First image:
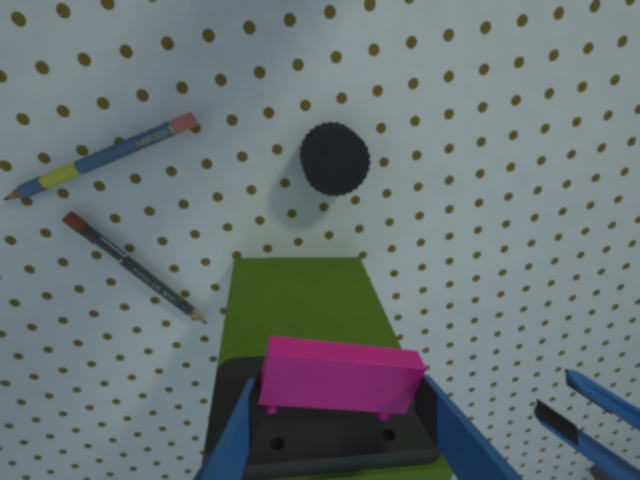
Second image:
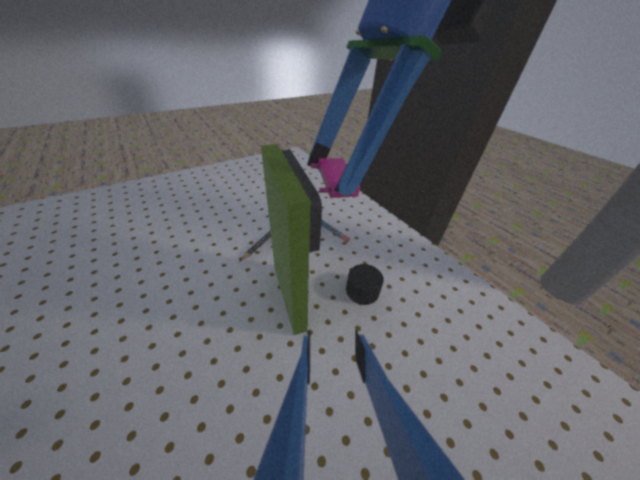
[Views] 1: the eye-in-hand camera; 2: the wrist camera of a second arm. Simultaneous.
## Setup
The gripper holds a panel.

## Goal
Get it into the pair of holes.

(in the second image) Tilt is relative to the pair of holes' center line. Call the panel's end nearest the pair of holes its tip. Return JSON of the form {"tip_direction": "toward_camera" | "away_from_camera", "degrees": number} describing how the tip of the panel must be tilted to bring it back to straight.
{"tip_direction": "toward_camera", "degrees": 8}
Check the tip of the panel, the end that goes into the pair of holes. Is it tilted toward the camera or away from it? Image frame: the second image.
Away from it
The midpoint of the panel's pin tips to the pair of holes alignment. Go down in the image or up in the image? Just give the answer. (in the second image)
Up
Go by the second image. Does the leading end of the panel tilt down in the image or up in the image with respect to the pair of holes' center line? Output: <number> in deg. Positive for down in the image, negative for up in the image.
-4
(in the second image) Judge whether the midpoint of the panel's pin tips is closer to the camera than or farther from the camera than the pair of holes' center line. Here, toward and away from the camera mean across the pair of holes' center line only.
Farther
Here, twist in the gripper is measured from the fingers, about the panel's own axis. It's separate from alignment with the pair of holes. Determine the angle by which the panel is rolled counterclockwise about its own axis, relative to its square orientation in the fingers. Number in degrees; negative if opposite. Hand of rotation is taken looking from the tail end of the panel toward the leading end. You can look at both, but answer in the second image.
5
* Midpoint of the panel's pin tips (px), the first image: [327, 413]
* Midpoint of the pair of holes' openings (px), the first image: [334, 438]
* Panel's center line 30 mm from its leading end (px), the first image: [346, 359]
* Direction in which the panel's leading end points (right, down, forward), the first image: [-0.23, 0.88, 0.42]
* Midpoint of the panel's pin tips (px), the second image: [314, 177]
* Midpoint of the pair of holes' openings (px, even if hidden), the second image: [303, 177]
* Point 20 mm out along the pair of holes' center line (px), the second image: [324, 175]
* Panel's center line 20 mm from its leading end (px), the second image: [336, 176]
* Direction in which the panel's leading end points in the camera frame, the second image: [-0.98, 0.09, -0.16]
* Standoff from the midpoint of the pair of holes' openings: 11.9 mm
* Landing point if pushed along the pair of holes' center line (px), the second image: [302, 179]
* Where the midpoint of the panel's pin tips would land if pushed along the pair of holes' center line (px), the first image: [325, 432]
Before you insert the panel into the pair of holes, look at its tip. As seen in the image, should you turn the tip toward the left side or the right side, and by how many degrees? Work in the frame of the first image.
The right side, 9 degrees
